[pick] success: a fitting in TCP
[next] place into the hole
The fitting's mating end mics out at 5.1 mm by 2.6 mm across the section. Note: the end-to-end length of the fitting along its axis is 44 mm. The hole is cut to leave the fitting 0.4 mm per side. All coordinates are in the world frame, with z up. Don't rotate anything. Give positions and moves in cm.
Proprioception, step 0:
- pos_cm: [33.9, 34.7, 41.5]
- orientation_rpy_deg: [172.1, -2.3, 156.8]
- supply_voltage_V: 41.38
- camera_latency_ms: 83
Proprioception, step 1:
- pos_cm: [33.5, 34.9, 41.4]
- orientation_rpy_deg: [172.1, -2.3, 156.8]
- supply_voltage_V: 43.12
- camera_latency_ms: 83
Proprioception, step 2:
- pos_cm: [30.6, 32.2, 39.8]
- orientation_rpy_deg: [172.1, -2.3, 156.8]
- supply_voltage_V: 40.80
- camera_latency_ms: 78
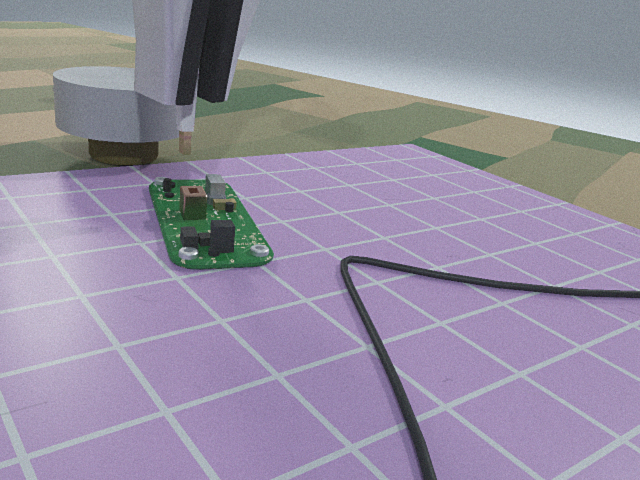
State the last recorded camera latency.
78 ms
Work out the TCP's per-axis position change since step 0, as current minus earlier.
[-3.3, -2.5, -1.7]
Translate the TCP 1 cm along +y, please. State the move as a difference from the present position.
[0.0, 1.0, 0.0]
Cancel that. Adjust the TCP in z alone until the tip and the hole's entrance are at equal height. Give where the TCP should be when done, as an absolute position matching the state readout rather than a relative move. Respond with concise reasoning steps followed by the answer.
Now at [30.6, 32.2, 39.8]
Move by [0.0, 0.0, -1.3]
x: 30.6 + 0.0 = 30.6
y: 32.2 + 0.0 = 32.2
z: 39.8 - 1.3 = 38.5
Answer: [30.6, 32.2, 38.5]
